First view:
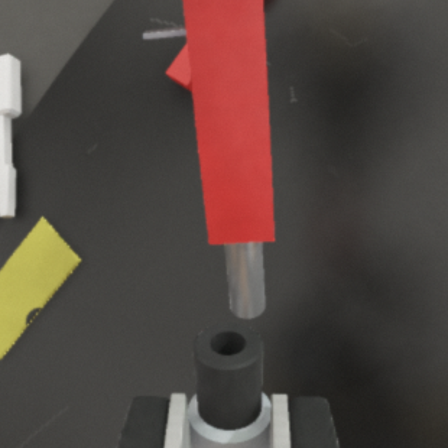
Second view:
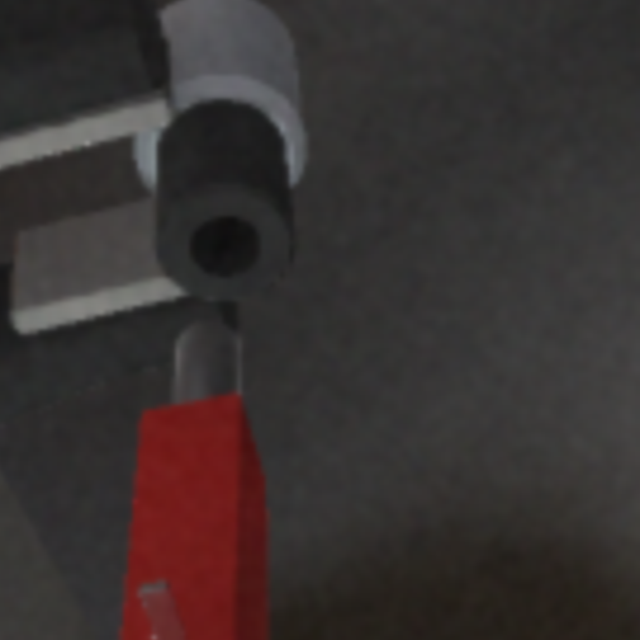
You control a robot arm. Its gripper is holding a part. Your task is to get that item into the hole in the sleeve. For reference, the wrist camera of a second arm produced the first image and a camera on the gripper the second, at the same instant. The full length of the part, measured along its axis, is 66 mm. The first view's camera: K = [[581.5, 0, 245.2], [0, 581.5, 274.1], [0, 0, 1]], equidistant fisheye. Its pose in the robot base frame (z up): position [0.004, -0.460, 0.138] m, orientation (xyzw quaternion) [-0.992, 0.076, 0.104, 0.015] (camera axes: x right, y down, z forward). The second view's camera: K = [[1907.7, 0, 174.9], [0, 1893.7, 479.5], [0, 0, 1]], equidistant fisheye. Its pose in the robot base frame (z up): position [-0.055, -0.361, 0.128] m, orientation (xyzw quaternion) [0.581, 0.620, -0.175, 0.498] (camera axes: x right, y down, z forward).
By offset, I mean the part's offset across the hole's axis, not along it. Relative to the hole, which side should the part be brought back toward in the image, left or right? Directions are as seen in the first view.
Left
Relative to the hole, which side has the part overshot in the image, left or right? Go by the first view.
Right
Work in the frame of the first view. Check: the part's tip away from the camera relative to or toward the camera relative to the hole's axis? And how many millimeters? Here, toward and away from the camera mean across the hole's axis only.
2.0 mm toward
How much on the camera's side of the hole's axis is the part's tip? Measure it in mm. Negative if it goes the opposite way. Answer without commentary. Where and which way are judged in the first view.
2.0
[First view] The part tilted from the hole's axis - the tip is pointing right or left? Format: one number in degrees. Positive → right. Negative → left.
4
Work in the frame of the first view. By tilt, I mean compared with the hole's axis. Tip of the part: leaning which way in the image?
Right
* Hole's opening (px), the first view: [228, 343]
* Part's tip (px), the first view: [248, 307]
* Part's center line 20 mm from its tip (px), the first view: [236, 159]
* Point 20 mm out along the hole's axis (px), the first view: [224, 211]
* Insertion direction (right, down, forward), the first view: [0.00, 0.82, 0.57]
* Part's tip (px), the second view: [209, 347]
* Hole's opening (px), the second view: [225, 246]
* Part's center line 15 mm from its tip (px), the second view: [203, 482]
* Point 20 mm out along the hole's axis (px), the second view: [233, 425]
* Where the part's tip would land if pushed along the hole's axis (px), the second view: [207, 284]
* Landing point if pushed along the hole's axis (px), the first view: [247, 352]
